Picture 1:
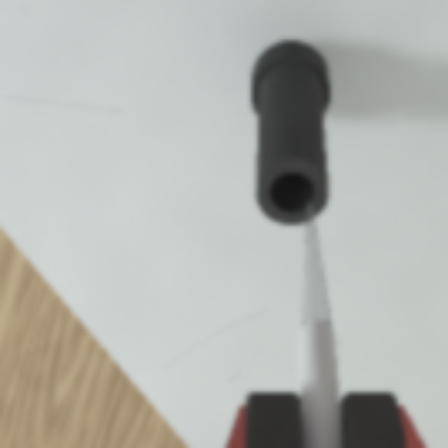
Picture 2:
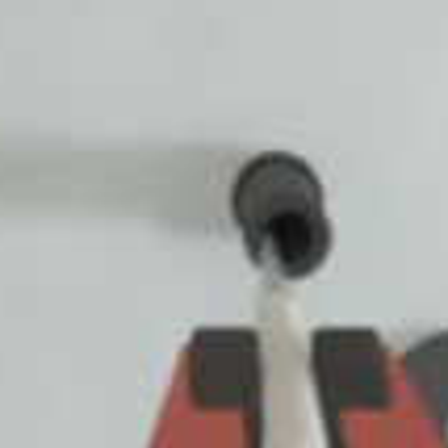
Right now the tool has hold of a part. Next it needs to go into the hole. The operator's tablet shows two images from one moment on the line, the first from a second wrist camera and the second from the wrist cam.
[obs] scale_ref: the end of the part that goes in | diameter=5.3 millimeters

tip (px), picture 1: (310, 205)
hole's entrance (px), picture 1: (292, 192)
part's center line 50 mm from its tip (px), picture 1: (317, 338)
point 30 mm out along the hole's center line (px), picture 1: (293, 271)
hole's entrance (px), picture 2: (287, 237)
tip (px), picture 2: (267, 237)
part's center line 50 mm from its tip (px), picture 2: (278, 317)
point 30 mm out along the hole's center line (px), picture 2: (296, 267)
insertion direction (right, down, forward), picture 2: [0.03, -0.24, 0.97]
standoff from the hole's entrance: 4.1 mm
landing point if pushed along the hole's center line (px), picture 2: (266, 234)
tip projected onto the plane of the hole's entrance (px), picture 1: (310, 195)
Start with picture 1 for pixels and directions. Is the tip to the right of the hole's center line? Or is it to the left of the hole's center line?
right
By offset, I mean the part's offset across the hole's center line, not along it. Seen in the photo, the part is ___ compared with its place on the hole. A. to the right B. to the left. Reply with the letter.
A
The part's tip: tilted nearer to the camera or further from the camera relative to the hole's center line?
further
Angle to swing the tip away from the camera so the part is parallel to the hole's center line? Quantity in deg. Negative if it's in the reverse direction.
-3
